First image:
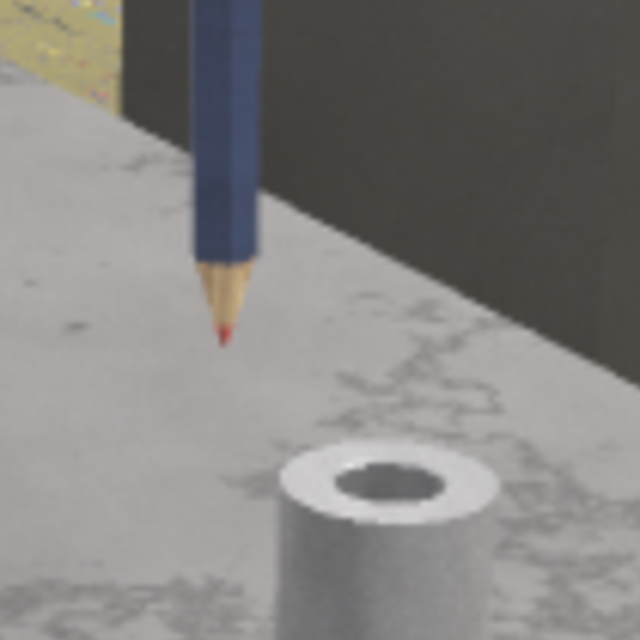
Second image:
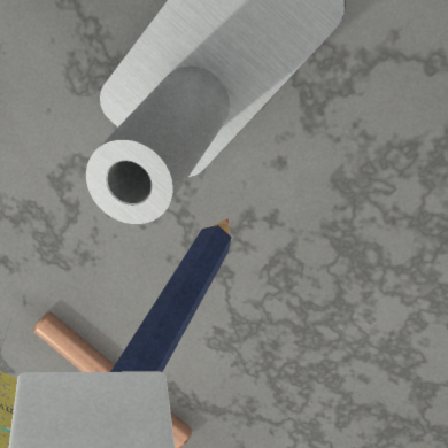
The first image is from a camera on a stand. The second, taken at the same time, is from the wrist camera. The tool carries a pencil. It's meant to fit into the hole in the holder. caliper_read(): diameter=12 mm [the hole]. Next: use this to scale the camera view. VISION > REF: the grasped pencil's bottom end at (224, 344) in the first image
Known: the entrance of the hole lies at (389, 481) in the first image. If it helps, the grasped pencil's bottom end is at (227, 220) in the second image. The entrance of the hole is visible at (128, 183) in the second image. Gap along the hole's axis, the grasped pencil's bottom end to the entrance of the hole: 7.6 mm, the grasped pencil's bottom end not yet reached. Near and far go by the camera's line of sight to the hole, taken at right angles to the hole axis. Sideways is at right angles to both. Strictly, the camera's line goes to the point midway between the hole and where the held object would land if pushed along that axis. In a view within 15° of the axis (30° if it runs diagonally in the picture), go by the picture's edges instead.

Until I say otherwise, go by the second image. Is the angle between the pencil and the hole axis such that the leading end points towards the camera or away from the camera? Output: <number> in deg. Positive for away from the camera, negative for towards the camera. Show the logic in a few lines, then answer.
If it were straight, the pencil would be seen about 31° from end-on
It's seen about 29° from end-on
Its back end leans 31 - 29 = 2° towards the camera, so its leading end points away from the camera
Answer: 2

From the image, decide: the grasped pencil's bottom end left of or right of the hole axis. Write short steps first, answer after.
Leading end at (227, 220), hole at (128, 183)
Gap along the axis ≈ 7.6 mm
Pushed straight in, it lands at (234, 206)
Its miss has a component of 101.0 px right
Scale that way ≈ 3.95 px/mm
Offset = 101.0 / 3.95 = 25.6 mm
Answer: right

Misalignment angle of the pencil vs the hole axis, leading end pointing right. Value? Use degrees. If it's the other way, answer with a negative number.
2
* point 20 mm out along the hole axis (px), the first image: (397, 307)
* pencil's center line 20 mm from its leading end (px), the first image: (225, 178)
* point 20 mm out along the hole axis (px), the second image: (100, 218)
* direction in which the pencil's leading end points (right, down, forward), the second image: [0.35, -0.47, 0.82]
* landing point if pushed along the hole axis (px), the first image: (222, 406)

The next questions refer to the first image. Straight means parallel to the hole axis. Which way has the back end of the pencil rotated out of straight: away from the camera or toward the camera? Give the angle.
Toward the camera, 2°

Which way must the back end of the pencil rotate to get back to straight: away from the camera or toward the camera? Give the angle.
Away from the camera, 2°
